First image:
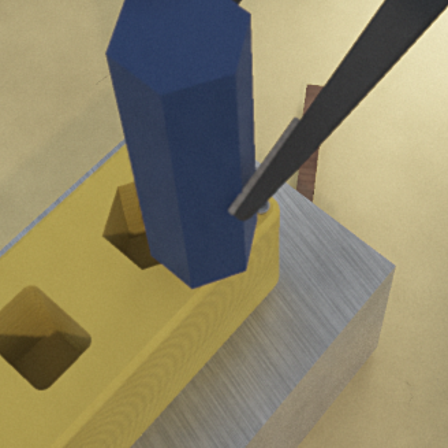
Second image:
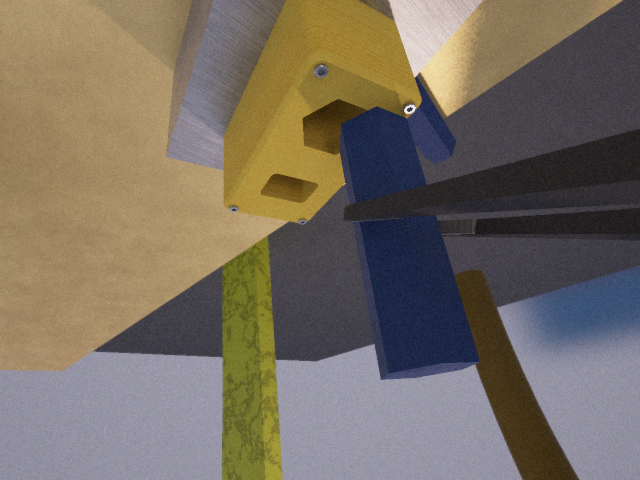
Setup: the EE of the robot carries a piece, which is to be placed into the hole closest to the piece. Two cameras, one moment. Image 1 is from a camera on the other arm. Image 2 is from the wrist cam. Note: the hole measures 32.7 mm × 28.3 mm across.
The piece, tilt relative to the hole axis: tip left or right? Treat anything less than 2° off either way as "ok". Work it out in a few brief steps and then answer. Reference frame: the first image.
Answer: Tip at (205, 237)
50 mm back along its center line: (194, 149)
If it were straight, that would be at (194, 149)
The difference has a component of 0.5 px left
At about 4.04 px/mm, that's 0.5 / 4.04 = 0.1 mm
Its rear end leans asin(0.1 / 50) = 0° that way
Final answer: ok

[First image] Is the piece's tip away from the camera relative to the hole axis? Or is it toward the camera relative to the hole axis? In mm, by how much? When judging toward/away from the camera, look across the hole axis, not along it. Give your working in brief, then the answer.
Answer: The first image: tip at (205, 237), hole at (156, 218)
The second image: tip at (371, 134), hole at (336, 129)
Let g be the gap along the axis, d the offset away from the first image's camera, and s the offset to the right in the first image
s ≈ 12.8 mm
In the first image it looks -8.4 mm out along the axis: 0.46 g + 0.89 d - 0.04 s = -8.4
In the second image it looks 5.2 mm out along the axis: 0.73 g - 0.67 d - 0.15 s = 5.2
Solving: g = 1.1 mm, d = -9.4 mm
Final answer: toward, 9.4 mm

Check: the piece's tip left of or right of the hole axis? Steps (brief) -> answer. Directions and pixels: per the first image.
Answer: Tip at (205, 237), hole at (156, 218)
Gap along the axis ≈ 1.1 mm
Pushed straight in, it lands at (205, 239)
Its miss has a component of 44.4 px right
Scale that way ≈ 3.47 px/mm
Offset = 44.4 / 3.47 = 12.8 mm
Final answer: right
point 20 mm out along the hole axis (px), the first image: (150, 185)
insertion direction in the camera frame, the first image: [-0.05, 0.60, 0.80]
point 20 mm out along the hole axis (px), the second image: (343, 166)
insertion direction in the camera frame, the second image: [-0.12, -0.88, 0.46]
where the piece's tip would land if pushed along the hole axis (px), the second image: (371, 132)

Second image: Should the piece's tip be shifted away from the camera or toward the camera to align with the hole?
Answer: toward

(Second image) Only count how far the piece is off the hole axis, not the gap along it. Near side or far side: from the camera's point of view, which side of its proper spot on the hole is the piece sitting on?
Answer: Far side
